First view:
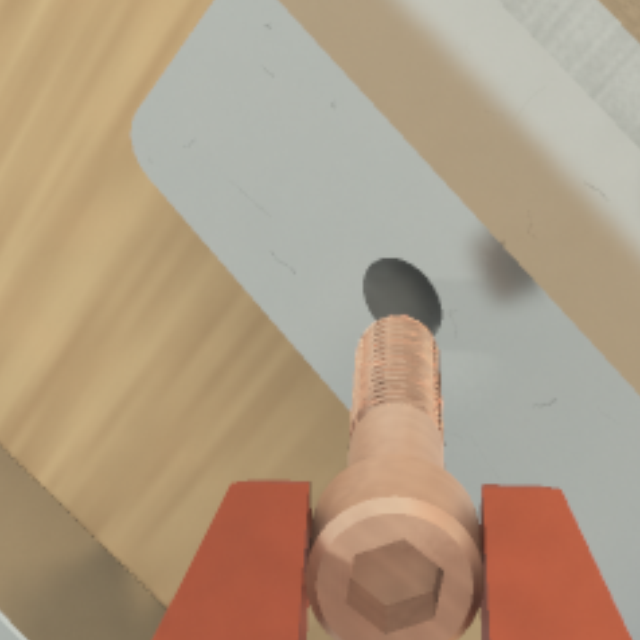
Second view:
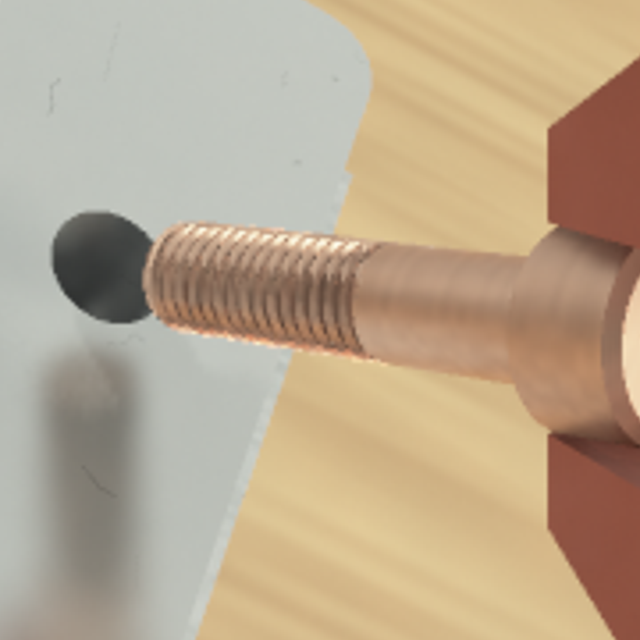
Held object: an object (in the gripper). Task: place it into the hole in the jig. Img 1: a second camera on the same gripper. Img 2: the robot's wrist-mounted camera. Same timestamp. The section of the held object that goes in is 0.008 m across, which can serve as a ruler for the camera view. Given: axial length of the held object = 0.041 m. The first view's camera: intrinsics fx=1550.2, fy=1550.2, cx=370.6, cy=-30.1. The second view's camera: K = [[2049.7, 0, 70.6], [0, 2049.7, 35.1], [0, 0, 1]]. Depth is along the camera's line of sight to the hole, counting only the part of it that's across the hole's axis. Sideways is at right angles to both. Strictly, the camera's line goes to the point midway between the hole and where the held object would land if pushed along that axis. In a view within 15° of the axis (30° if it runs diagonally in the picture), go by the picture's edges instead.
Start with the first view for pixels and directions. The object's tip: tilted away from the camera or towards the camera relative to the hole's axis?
Away

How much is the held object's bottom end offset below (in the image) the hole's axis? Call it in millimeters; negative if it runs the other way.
3.5

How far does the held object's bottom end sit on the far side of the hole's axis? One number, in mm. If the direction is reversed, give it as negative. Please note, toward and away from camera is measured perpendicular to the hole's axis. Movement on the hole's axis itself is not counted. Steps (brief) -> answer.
The first view: tip at [397, 353], hole at [401, 300]
The second view: tip at [182, 275], hole at [109, 266]
Let g be the gap along the axis, d the offset away from the first view's camera, and s the offset downward in the first view
s ≈ 3.5 mm
In the first view it looks 3.5 mm out along the axis: 0.71 g + 0.71 d - 0.01 s = 3.5
In the second view it looks 4.3 mm across the axis (right is positive): -0.98 d + 0.22 s = 4.3
Solving: g = 8.6 mm, d = -3.6 mm
Answer: -3.6
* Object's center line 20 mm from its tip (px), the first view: [396, 448]
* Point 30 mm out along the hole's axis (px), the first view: [214, 463]
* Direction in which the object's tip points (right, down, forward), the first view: [0.02, -0.15, 0.99]
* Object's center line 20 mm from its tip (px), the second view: [394, 303]
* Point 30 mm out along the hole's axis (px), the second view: [290, 57]
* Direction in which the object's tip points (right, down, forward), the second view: [-0.64, 0.00, 0.77]
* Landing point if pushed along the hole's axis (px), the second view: [134, 326]
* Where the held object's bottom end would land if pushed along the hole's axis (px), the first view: [444, 310]

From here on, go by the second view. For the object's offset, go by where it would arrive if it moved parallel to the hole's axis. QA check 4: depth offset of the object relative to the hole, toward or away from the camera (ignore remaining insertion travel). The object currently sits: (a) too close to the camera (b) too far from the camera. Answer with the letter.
a
